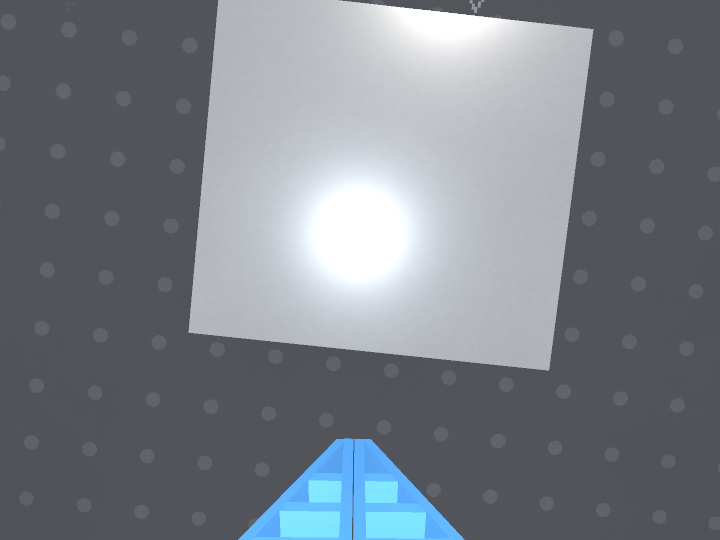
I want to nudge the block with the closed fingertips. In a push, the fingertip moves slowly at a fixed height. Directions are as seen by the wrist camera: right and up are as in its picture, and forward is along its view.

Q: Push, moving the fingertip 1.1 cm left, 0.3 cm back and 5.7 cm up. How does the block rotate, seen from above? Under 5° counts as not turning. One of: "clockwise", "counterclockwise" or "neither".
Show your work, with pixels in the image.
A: The push goes from (353, 455) to (296, 174).
In the image, it goes mostly up.
The center of mass is at (377, 201).
The push's line passes left of the center of mass.
Pushing up, left of the center of mass, turns it clockwise.
Answer: clockwise

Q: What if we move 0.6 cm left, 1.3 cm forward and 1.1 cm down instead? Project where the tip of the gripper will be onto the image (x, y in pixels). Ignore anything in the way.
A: (329, 481)
